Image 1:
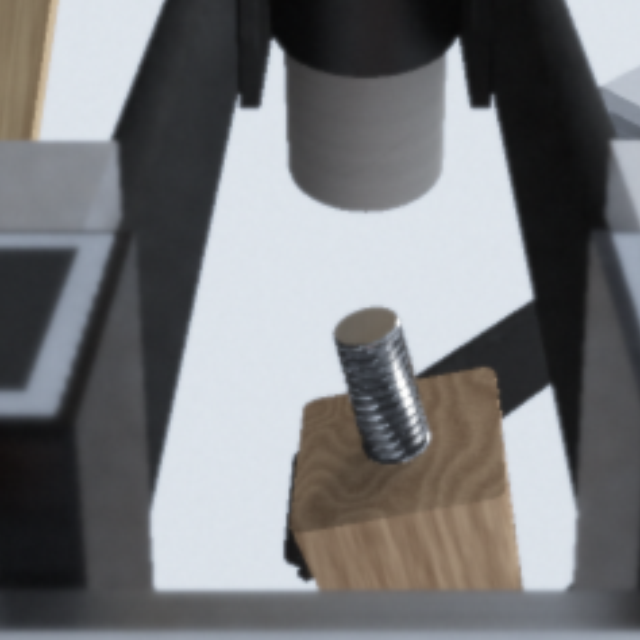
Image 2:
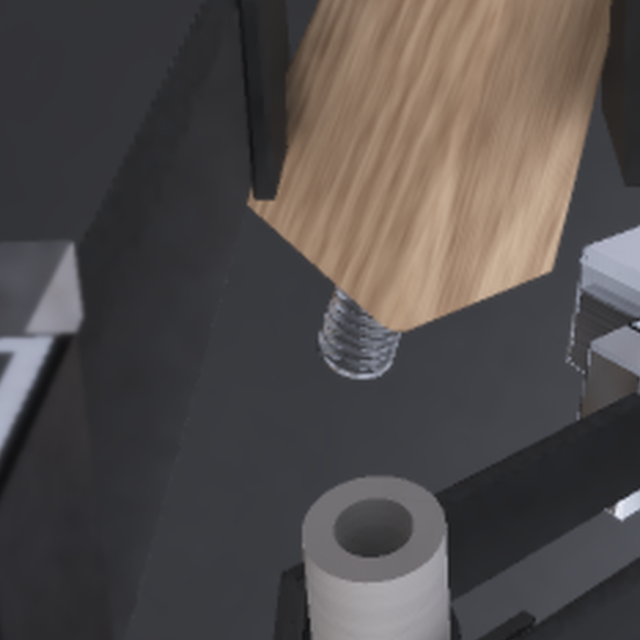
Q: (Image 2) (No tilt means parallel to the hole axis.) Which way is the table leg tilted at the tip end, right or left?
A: Left
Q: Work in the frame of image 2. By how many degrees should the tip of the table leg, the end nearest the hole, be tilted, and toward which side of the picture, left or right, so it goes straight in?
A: 19° to the right
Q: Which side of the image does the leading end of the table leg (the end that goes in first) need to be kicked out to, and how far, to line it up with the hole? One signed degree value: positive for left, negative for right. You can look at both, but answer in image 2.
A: -19°
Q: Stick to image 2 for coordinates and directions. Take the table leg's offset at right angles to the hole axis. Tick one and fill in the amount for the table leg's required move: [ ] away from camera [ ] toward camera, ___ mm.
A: Away from camera, 1 mm
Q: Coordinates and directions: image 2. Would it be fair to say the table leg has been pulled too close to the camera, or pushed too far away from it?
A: pulled
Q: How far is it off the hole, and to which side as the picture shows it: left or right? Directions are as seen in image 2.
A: 1 mm to the left
